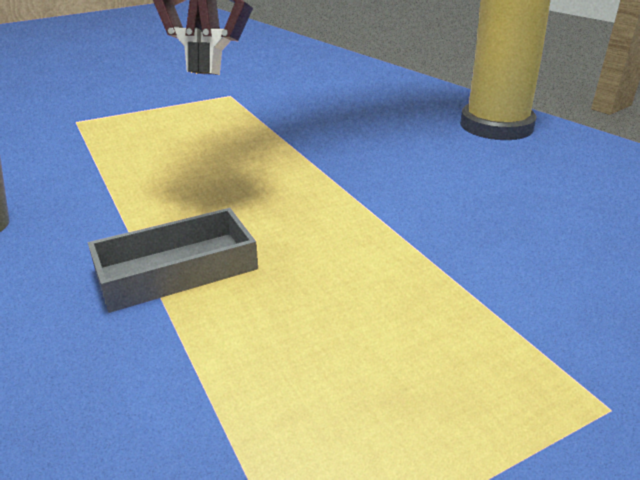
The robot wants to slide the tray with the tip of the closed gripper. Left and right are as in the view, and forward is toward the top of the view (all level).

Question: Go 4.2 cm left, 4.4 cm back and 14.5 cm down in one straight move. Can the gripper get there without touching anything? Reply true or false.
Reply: false
